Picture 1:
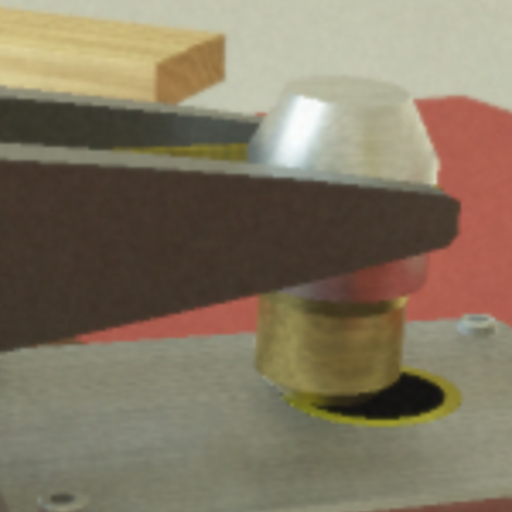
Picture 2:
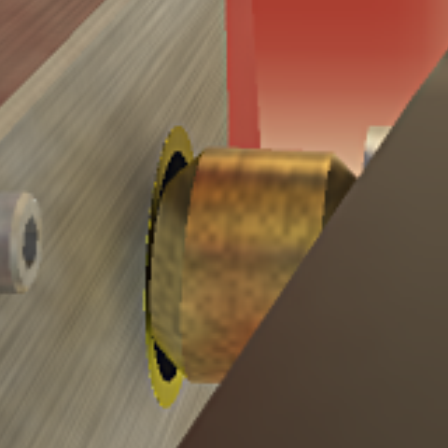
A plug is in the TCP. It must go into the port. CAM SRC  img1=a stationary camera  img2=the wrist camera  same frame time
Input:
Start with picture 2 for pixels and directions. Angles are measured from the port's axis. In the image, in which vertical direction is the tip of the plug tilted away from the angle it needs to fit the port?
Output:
Up

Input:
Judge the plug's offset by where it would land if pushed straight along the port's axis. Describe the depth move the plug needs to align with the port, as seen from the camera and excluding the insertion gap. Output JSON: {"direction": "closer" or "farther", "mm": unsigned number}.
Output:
{"direction": "farther", "mm": 5.2}

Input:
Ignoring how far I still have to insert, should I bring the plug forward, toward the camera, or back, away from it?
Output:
I should bring it back.

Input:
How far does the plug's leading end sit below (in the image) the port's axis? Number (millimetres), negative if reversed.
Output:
-0.2
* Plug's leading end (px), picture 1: (326, 386)
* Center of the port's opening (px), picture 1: (371, 392)
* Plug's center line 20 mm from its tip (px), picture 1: (338, 218)
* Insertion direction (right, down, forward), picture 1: [-0.07, 0.93, 0.35]
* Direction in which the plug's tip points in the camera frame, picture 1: [-0.09, 0.92, 0.38]
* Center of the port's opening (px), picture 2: (174, 265)
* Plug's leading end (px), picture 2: (165, 262)
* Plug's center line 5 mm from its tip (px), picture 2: (236, 264)
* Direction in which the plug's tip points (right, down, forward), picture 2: [-1.00, -0.05, -0.07]
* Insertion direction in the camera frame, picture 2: [-1.00, -0.02, -0.05]
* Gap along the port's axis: 0.4 mm
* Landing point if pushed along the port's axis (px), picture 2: (160, 262)
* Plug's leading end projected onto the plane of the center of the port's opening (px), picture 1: (325, 389)
